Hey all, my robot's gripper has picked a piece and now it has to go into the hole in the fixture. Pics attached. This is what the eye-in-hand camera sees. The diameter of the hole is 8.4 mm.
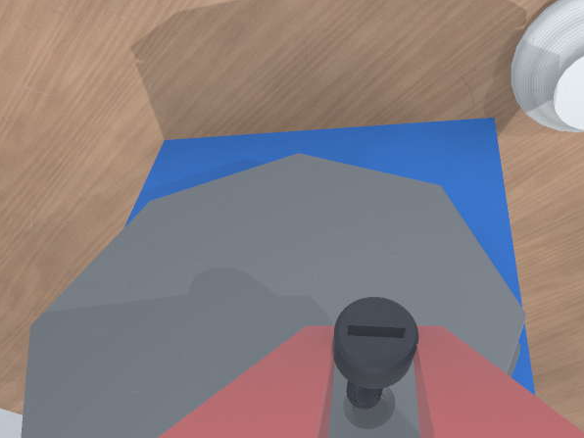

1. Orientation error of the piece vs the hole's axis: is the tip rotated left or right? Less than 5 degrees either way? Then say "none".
Left

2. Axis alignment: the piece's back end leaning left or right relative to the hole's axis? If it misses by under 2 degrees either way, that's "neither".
Right

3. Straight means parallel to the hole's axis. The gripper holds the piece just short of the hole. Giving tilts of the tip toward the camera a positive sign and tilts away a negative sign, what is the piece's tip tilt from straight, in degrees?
-8.6°

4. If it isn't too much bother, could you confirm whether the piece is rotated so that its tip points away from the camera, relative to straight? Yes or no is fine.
Yes

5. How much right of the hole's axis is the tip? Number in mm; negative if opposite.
-0.4

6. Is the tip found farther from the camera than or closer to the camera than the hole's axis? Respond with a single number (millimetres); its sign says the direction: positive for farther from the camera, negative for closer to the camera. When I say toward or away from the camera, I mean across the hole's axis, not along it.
1.7

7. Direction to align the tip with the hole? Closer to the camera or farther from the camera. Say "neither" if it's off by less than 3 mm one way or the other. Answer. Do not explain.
neither

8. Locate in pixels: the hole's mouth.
(369, 403)

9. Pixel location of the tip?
(363, 392)

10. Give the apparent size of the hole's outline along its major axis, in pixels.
37 px

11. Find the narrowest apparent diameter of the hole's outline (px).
34 px

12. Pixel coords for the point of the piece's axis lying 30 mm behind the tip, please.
(376, 332)

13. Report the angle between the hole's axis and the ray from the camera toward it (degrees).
25.5 degrees

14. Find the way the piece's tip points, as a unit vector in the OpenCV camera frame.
[-0.09, 0.56, 0.82]

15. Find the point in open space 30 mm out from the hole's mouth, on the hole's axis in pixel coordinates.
(348, 333)

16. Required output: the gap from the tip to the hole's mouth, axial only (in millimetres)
2.5 mm

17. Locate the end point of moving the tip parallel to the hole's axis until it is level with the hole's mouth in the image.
(365, 397)

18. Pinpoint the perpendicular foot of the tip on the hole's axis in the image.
(367, 398)

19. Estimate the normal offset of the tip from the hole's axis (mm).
1.8 mm
